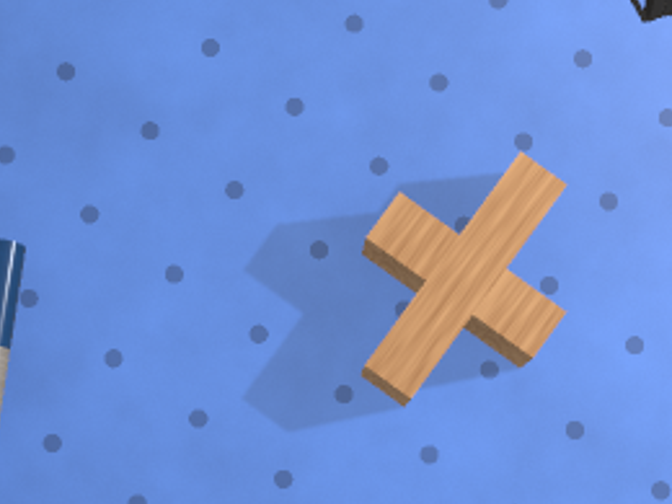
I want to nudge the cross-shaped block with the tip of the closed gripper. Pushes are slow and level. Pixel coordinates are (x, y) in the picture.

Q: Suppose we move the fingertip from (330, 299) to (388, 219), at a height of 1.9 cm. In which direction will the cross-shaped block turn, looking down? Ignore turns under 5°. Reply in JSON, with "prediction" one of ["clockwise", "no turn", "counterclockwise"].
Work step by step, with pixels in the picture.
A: In the picture, it goes mostly up.
The center of mass is at (461, 282). Projected to the push's height, it's at (463, 278).
The push's line passes left of the center of mass.
Pushing up, left of the center of mass, turns it clockwise.
Answer: {"prediction": "clockwise"}
